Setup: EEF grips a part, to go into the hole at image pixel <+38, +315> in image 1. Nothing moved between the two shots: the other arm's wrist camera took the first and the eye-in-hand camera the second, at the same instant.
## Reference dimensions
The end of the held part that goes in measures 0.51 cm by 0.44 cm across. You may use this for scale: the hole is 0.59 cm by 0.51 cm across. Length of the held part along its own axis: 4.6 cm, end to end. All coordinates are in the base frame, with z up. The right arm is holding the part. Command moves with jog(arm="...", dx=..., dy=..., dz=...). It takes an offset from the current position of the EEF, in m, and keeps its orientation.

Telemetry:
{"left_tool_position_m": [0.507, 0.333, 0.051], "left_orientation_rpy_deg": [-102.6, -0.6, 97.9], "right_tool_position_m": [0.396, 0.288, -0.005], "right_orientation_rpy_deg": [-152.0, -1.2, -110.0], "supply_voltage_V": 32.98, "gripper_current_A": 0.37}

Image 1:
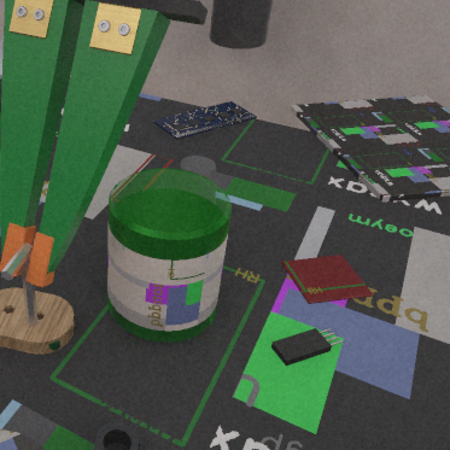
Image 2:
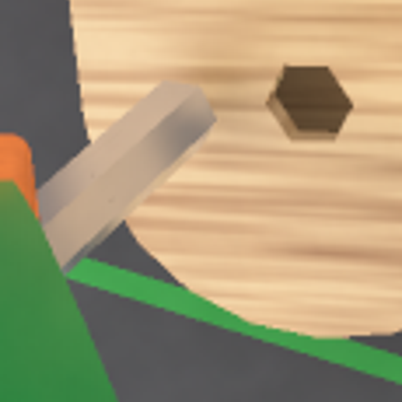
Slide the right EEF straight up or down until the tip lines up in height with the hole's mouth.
jog(arm="right", dx=0.000, dy=0.000, dz=-0.003)
